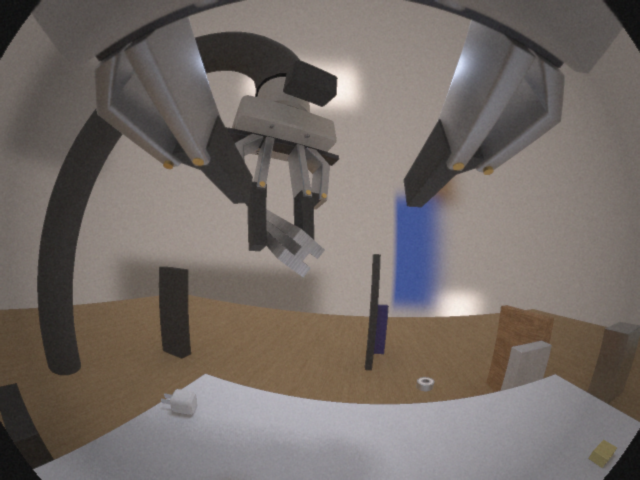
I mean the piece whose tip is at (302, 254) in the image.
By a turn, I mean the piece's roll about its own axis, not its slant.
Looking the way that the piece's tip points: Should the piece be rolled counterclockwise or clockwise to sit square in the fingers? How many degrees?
clockwise, 31.3 deg
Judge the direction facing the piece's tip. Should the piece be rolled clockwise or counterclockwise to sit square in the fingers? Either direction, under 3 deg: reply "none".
counterclockwise
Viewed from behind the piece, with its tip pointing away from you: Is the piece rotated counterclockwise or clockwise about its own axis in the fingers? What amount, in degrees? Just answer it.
counterclockwise, 31.3 deg
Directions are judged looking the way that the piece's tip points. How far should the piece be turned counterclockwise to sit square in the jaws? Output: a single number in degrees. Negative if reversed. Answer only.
-31.3
